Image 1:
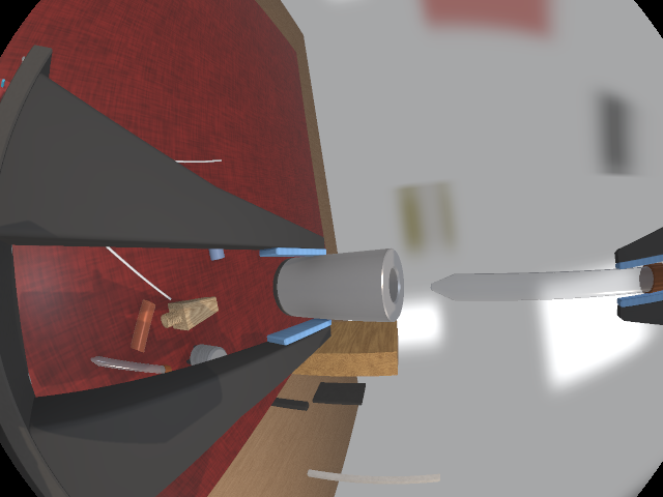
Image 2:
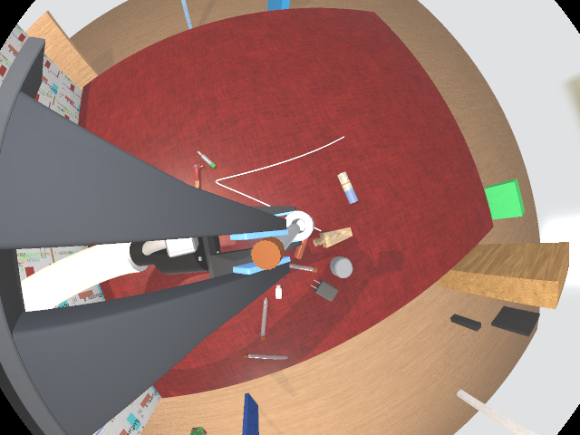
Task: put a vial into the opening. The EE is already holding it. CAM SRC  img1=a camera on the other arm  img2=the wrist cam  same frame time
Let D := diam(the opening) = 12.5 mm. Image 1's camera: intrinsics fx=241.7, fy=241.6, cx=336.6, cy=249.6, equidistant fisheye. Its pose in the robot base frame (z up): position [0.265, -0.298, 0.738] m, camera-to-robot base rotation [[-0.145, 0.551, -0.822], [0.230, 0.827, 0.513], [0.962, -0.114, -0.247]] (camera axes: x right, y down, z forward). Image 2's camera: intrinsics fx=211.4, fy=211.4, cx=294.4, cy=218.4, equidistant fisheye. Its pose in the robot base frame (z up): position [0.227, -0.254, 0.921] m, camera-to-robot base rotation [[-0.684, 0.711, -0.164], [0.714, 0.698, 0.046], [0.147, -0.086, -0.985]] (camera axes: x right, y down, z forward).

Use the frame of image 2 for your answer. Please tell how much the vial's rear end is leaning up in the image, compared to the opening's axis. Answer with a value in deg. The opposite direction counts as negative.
-4
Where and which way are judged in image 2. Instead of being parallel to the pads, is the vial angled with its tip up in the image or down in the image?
Up
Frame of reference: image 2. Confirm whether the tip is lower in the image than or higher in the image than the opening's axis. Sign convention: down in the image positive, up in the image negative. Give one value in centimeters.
0.13
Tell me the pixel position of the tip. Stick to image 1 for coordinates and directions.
[431, 286]
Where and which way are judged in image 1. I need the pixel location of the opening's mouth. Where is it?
[395, 285]
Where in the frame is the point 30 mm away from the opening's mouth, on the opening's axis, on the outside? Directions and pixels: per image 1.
[477, 280]
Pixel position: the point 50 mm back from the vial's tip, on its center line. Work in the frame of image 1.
[567, 285]
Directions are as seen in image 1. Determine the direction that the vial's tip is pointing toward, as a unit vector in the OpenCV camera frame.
[-0.86, 0.03, 0.51]
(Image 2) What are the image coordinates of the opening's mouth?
[298, 226]
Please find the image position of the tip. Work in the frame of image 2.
[295, 227]
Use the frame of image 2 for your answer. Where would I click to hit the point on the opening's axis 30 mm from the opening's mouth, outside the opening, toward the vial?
[294, 227]
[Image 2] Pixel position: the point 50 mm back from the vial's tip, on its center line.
[286, 236]
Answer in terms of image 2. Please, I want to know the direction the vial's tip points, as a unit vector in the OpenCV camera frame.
[0.11, -0.06, 0.99]
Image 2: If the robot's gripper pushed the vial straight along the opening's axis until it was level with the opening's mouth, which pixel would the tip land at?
[297, 227]
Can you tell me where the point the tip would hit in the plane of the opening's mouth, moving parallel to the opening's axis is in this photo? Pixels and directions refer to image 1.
[394, 288]
